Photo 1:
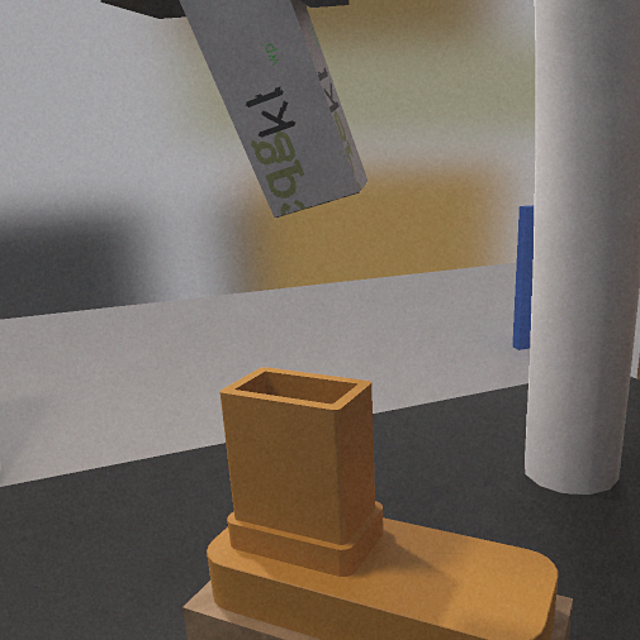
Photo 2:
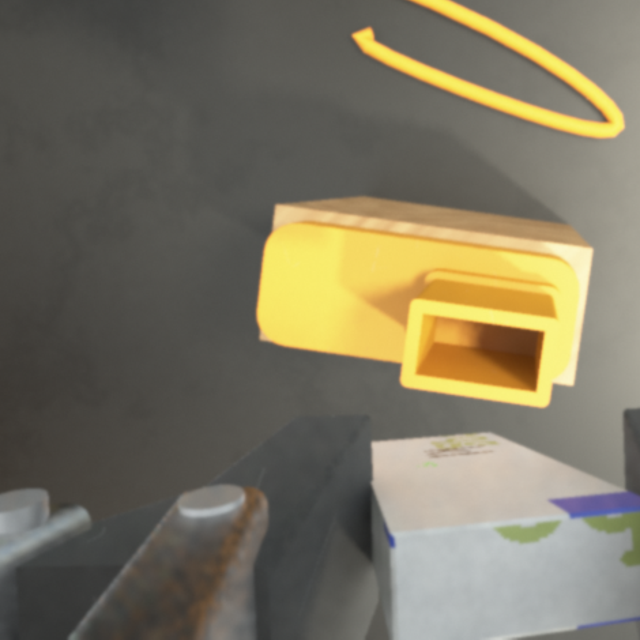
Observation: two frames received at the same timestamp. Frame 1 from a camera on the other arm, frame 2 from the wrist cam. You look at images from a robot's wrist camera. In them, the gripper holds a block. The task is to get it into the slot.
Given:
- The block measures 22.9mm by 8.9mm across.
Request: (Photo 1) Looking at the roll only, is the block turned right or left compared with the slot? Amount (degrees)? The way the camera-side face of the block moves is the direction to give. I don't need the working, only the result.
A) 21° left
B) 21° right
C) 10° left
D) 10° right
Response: D
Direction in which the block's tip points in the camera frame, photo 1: [0.33, 0.82, 0.46]
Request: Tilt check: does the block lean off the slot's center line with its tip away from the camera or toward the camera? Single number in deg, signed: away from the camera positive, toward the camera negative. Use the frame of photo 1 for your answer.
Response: 7
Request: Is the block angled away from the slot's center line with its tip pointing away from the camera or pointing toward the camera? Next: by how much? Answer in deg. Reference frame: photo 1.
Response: 7° away
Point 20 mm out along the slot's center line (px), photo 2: (473, 375)
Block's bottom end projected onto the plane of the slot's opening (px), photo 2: (452, 390)
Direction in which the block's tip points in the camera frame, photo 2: [-0.21, 0.18, 0.96]
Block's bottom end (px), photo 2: (425, 464)
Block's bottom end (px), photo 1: (321, 200)
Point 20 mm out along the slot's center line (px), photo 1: (291, 311)
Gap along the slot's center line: 46.1 mm
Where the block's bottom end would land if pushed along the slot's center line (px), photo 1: (331, 376)
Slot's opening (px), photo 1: (296, 386)
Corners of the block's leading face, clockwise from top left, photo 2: (356, 443), (489, 432), (492, 485), (357, 499)
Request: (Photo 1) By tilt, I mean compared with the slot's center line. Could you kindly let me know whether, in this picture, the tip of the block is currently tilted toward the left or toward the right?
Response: The tip is tilted toward the right.
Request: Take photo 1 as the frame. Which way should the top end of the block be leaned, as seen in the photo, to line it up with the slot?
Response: Right
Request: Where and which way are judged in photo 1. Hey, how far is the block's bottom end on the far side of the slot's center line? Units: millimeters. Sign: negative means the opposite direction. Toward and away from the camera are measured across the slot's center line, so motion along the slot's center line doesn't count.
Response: 5.7
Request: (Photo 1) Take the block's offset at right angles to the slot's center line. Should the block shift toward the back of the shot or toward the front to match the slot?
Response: Toward the front
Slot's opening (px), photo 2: (479, 352)
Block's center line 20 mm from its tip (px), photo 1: (289, 117)
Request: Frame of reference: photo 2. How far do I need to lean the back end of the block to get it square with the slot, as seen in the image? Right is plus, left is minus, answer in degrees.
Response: -10°
